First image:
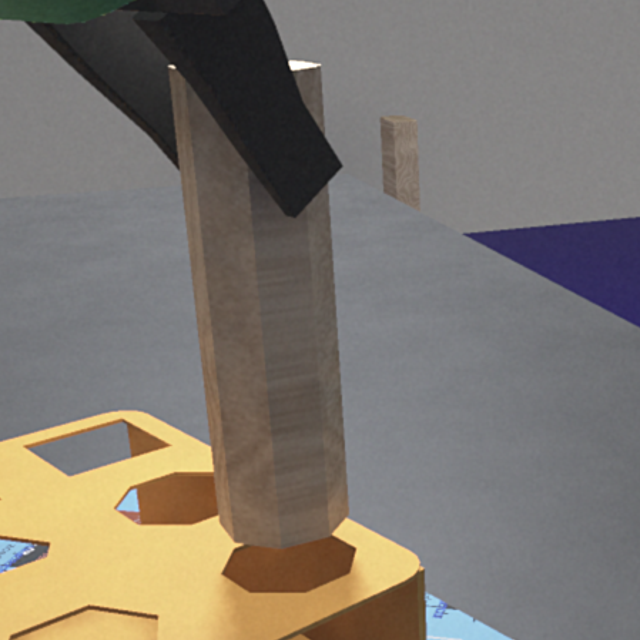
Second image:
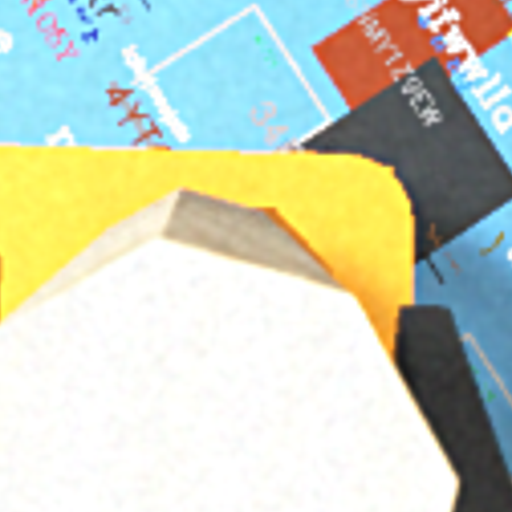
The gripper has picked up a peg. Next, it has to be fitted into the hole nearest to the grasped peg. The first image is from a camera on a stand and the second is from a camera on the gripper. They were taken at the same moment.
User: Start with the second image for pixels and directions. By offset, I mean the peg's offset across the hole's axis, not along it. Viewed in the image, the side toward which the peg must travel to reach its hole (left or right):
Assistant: Right
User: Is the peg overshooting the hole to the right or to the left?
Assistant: left
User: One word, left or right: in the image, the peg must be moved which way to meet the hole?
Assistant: right
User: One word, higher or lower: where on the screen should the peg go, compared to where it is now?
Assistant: lower
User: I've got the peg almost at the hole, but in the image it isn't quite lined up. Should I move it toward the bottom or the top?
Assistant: bottom
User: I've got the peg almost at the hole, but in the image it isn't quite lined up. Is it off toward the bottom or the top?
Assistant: top
